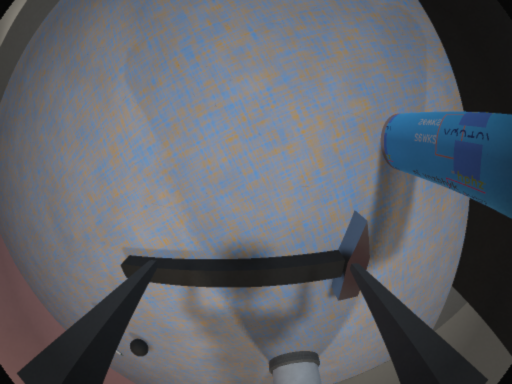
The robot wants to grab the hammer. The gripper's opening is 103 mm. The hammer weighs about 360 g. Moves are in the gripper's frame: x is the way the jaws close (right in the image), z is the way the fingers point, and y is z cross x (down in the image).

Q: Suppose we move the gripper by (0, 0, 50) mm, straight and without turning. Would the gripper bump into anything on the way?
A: No
